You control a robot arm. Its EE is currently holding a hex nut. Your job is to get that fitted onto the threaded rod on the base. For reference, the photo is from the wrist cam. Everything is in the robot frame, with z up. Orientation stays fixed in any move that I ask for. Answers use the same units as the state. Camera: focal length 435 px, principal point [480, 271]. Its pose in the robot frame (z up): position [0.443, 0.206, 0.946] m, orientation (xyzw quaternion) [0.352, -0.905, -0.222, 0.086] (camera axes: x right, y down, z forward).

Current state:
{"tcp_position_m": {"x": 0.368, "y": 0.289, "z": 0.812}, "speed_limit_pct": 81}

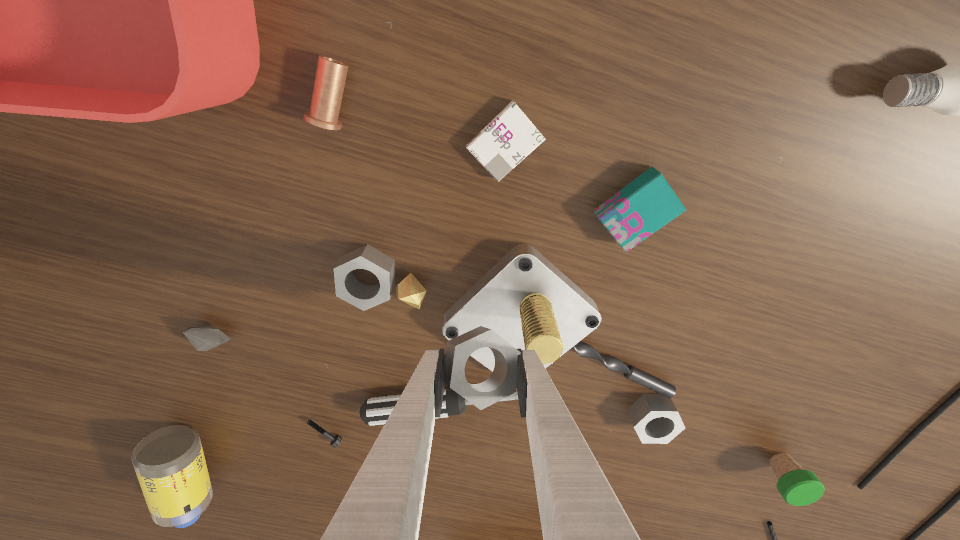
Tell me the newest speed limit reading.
81%
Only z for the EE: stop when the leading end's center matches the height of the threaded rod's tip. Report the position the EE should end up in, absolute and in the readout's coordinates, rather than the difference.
{"x": 0.368, "y": 0.289, "z": 0.803}
